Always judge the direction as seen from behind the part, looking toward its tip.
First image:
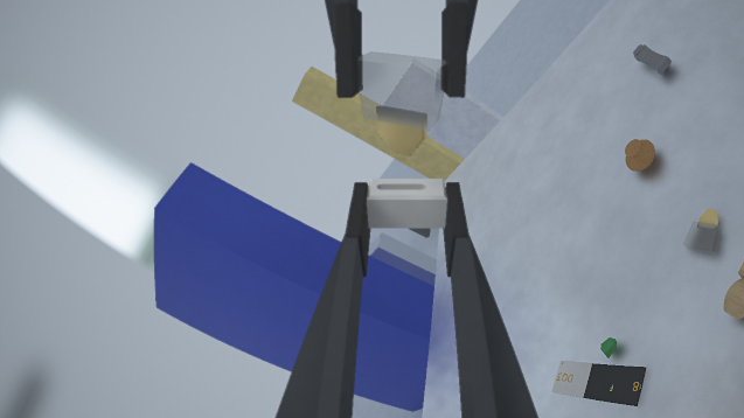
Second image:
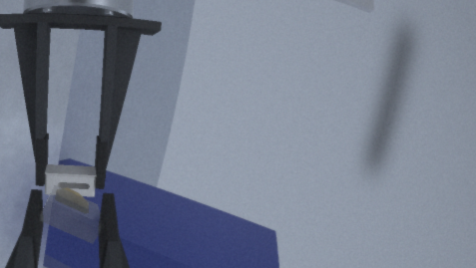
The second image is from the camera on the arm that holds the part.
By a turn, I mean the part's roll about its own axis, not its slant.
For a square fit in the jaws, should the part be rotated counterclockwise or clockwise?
Counterclockwise

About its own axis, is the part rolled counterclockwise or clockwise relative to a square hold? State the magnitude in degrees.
Clockwise, 24°
